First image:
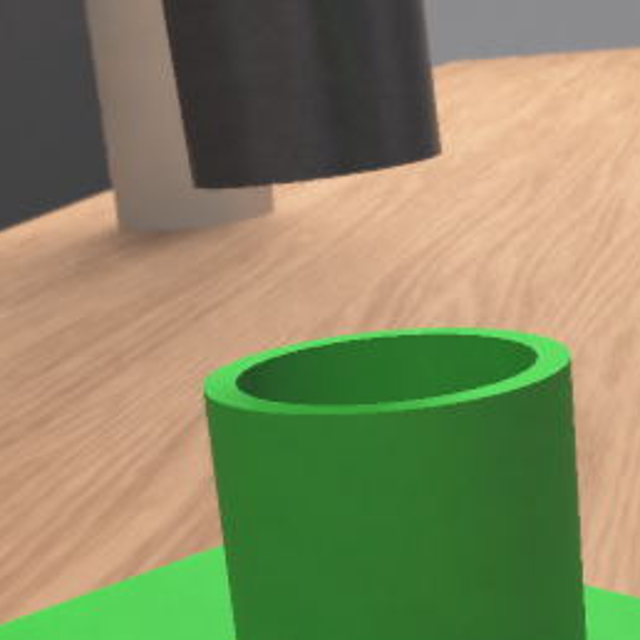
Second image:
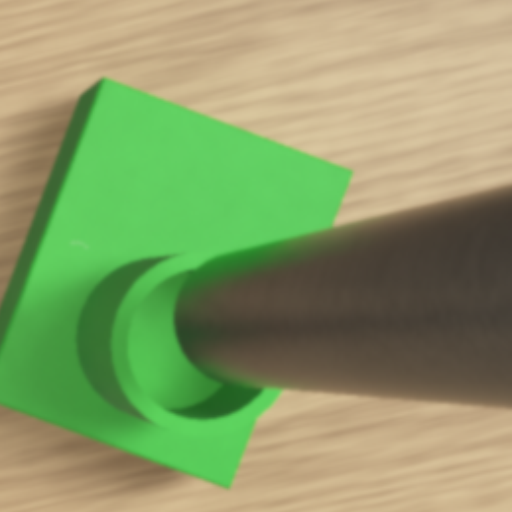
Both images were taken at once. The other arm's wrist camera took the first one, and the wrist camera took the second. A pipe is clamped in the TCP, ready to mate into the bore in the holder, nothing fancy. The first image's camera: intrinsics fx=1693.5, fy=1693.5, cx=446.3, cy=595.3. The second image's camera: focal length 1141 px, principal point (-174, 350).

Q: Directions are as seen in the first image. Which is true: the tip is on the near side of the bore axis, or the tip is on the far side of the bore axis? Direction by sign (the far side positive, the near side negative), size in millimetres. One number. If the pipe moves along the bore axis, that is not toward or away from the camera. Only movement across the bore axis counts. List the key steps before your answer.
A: The first image: tip at (318, 168), bore at (386, 366)
The second image: tip at (240, 318), bore at (203, 344)
Let g be the gap along the axis, d the offset away from the first image's camera, and s the offset to the right in the first image
s ≈ -4.1 mm
In the first image it looks 16.6 mm out along the axis: 0.98 g + 0.22 d = 16.6
In the second image it looks 4.8 mm out along the axis: 0.32 g + 0.77 d + 0.55 s = 4.8
Solving: g = 16.4 mm, d = 2.3 mm
Final answer: +2.3
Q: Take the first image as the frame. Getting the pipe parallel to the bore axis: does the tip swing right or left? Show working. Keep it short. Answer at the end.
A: Tip at (318, 168)
10 mm back along its center line: (299, 42)
If it were straight, that would be at (304, 41)
The difference has a component of 5.5 px left
At about 12.45 px/mm, that's 5.5 / 12.45 = 0.4 mm
Its tail end leans asin(0.4 / 10) = 2° that way, so its tip points right
Final answer: Left
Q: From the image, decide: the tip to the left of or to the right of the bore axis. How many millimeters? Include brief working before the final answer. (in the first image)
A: Tip at (318, 168), bore at (386, 366)
Gap along the axis ≈ 16.5 mm
Pushed straight in, it lands at (338, 365)
Its miss has a component of 47.9 px left
Scale that way ≈ 11.74 px/mm
Offset = 47.9 / 11.74 = 4.1 mm
Final answer: Left, 4.1 mm
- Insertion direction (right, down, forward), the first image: [0.08, 0.93, 0.35]
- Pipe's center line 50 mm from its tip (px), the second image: (406, 305)
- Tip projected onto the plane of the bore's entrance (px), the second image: (204, 316)
